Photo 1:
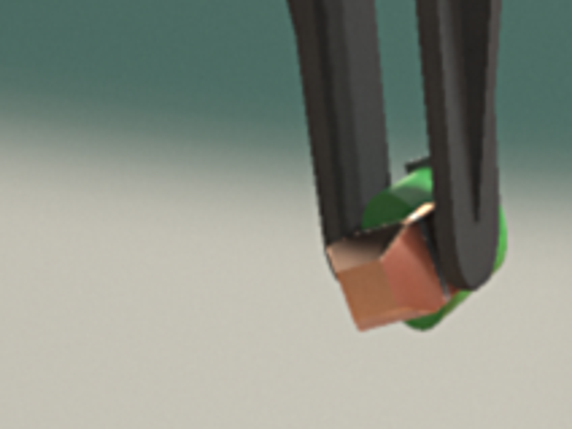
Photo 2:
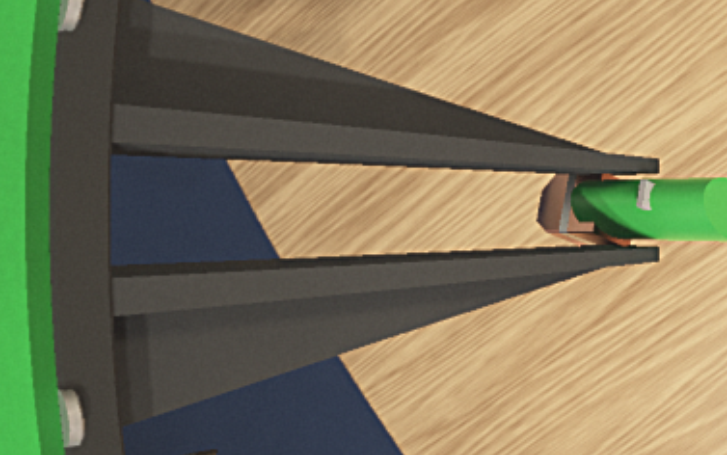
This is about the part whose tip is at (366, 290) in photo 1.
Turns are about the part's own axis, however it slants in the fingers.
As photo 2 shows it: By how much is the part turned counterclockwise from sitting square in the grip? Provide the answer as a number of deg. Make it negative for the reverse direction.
-15
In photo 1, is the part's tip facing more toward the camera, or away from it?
Toward
